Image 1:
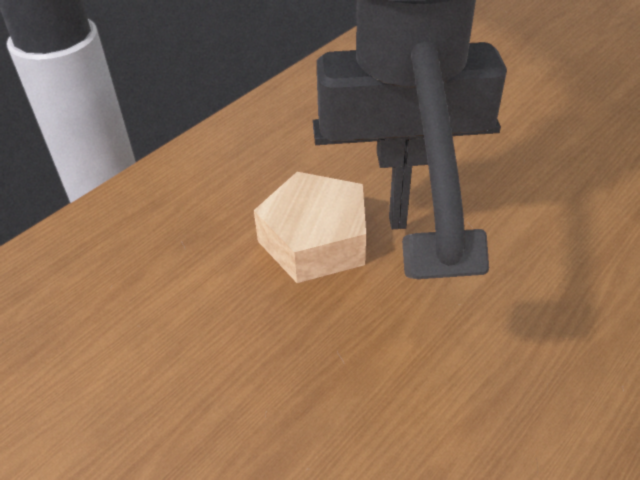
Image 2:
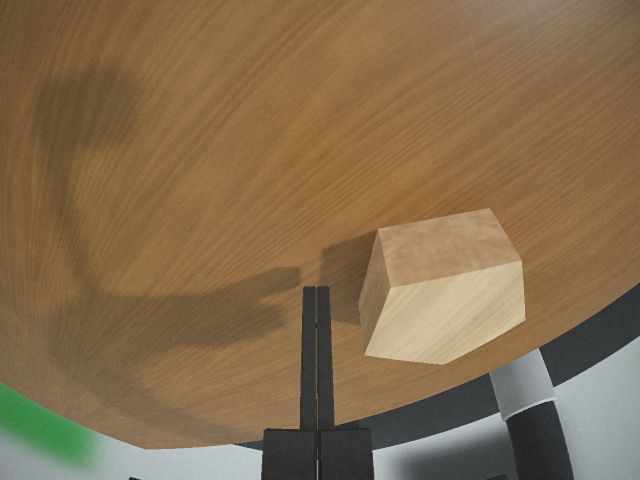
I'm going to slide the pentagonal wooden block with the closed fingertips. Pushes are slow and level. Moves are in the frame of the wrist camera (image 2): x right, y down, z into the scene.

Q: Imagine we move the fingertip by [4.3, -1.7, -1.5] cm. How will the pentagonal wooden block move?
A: It slides, and turns clockwise by about 25° (seen from above).

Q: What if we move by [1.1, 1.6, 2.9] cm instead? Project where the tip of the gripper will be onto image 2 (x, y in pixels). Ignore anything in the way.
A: [338, 315]

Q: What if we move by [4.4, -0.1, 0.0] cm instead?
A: [413, 291]

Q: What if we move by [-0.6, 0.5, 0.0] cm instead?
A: [302, 304]
